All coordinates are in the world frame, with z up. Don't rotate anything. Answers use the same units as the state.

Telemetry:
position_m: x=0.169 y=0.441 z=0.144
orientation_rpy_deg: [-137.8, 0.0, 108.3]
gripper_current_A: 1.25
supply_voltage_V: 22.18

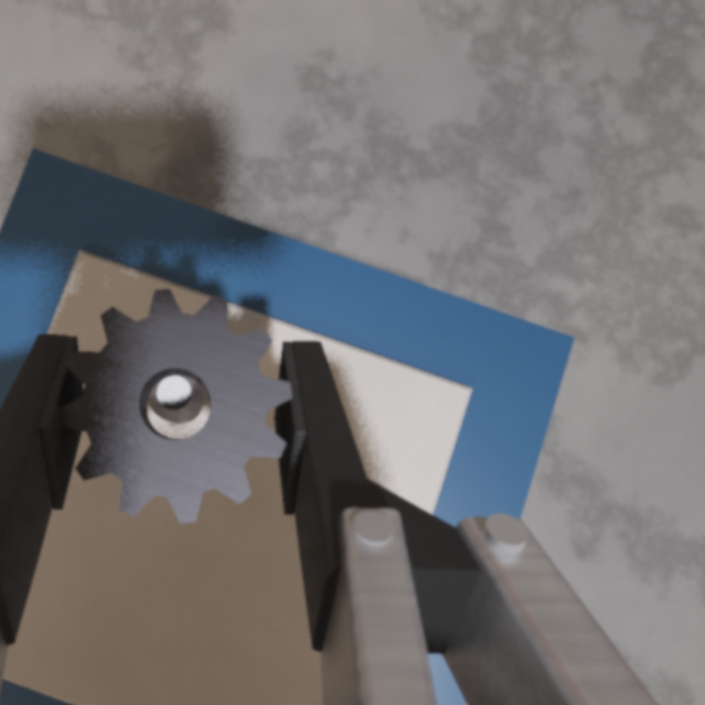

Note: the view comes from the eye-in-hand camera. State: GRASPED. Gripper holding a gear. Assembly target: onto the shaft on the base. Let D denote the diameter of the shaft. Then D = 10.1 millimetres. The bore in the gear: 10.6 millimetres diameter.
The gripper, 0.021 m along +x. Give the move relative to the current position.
x=0.021 y=0.000 z=0.000
